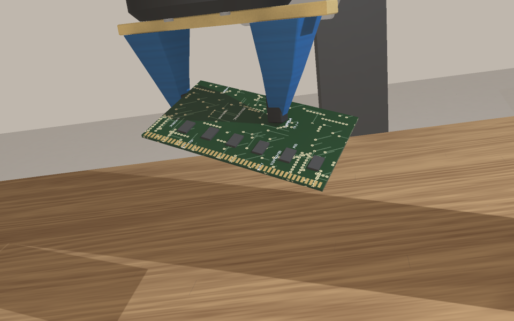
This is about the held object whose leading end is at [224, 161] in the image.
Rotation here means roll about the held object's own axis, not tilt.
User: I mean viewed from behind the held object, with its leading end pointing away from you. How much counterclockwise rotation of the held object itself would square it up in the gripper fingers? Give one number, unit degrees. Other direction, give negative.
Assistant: -14
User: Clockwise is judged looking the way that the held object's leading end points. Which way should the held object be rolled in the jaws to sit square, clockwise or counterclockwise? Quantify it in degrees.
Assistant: Clockwise, 14°
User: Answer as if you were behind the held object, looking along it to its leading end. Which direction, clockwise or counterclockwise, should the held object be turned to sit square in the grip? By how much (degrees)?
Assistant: Clockwise, 14°
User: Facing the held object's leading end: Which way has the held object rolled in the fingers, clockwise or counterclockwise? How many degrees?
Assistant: Clockwise, 14°
